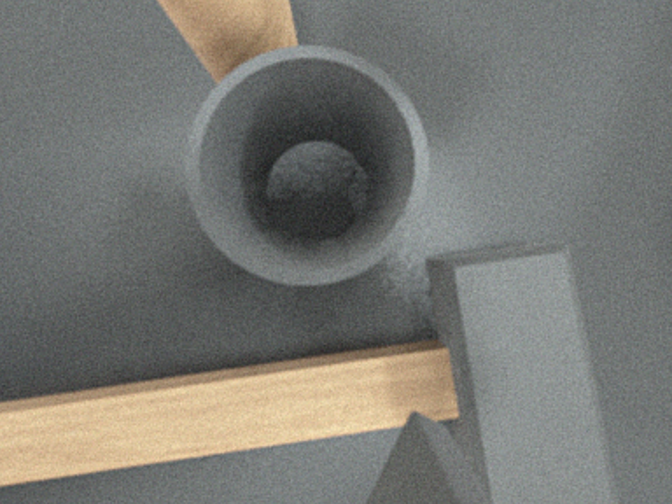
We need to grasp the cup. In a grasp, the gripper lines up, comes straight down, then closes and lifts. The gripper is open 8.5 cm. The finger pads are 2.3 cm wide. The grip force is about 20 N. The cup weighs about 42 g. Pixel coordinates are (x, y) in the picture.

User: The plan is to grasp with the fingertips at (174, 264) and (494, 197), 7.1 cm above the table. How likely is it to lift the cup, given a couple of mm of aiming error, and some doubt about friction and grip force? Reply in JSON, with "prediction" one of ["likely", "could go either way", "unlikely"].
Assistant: {"prediction": "could go either way"}
